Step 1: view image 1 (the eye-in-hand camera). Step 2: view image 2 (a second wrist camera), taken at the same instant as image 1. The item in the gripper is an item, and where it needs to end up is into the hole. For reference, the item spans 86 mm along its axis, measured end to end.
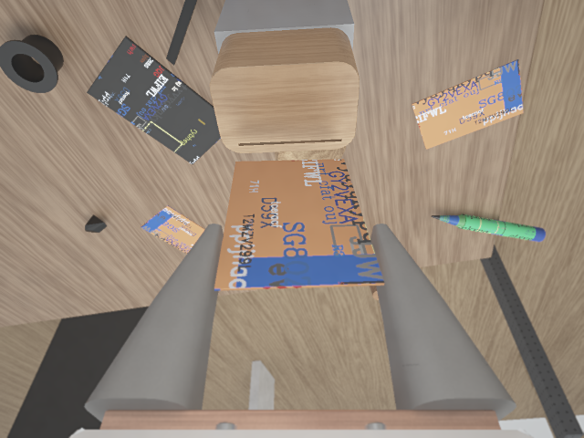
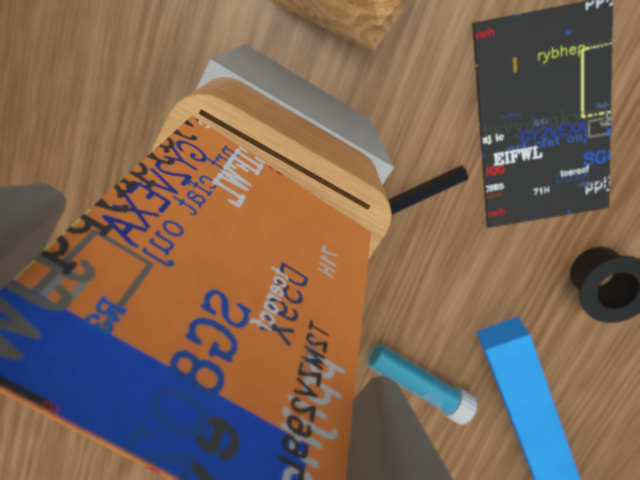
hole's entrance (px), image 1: (289, 142)
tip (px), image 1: (290, 160)
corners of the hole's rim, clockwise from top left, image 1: (239, 143), (340, 138), (340, 141), (240, 145)
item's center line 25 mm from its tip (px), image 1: (292, 186)
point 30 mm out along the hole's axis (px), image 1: (289, 179)
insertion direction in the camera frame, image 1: [0.00, -0.73, 0.69]
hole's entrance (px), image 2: (287, 161)
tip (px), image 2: (283, 176)
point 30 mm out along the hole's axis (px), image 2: (280, 194)
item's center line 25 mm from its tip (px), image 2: (261, 223)
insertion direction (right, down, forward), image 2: [0.00, -0.38, 0.93]
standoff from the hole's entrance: 1.56 cm
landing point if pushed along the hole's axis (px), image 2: (286, 161)
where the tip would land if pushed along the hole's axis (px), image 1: (290, 142)

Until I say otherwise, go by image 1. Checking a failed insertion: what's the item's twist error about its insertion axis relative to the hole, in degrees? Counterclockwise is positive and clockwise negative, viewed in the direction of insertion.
-3°

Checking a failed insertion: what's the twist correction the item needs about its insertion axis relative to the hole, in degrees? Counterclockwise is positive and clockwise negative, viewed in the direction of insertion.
3°

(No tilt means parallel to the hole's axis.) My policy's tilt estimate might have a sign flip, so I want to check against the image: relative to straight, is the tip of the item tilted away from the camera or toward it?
The tip is tilted away from the camera.

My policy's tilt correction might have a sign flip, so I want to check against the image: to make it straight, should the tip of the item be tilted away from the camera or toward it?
The tip should be tilted toward the camera.

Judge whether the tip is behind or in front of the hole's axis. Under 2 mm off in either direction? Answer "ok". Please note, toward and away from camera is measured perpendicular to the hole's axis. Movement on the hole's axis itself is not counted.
ok

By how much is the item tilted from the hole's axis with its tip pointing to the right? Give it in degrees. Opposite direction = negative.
-2
